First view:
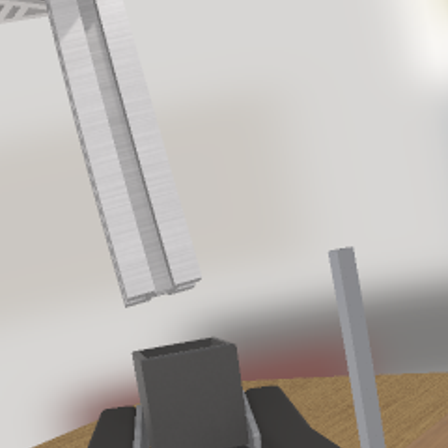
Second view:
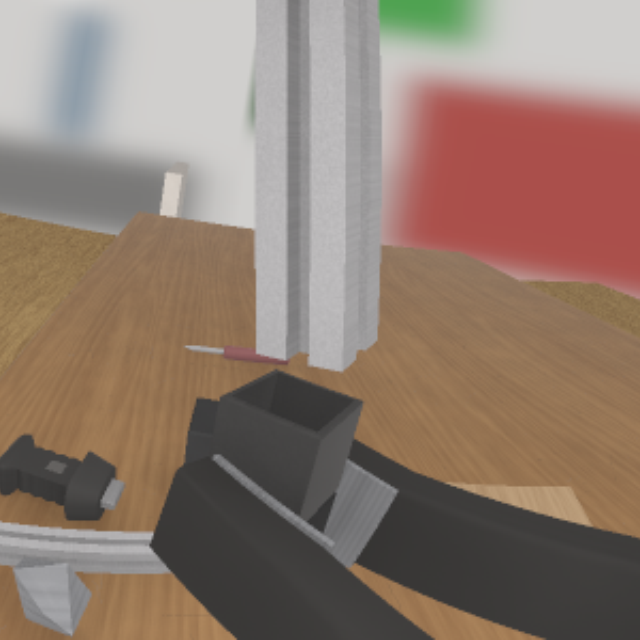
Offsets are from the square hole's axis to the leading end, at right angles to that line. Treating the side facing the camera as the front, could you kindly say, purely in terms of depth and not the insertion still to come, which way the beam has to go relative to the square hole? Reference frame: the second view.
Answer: Toward the back
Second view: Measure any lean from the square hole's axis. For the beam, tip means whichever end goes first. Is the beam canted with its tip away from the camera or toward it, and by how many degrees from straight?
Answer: Tip away from the camera, 3°
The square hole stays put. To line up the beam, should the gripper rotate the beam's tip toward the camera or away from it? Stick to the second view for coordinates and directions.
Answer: Rotate the tip 3° toward the camera.
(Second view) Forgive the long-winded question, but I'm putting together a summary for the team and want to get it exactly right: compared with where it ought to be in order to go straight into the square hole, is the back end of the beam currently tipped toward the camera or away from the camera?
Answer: Toward
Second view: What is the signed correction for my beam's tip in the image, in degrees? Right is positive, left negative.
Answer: -11°
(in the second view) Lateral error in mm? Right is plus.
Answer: 1.9 mm
